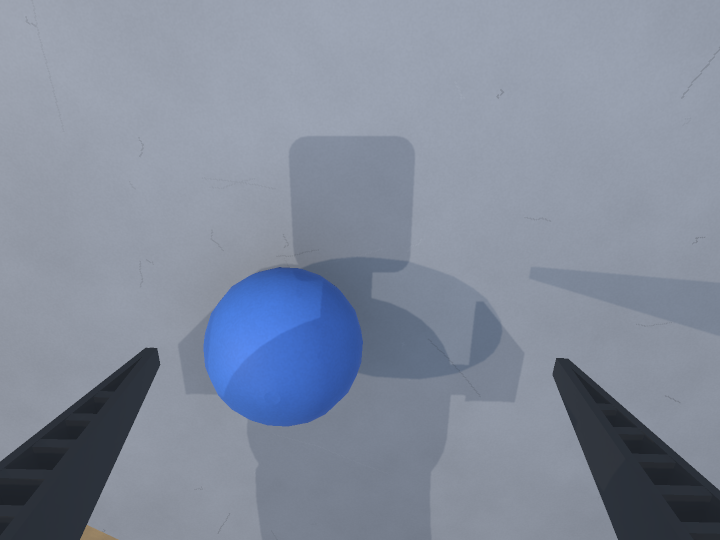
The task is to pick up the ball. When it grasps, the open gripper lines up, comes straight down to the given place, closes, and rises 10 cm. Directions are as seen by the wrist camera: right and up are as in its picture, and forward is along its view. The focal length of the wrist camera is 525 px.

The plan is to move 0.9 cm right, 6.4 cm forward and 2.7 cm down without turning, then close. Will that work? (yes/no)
no
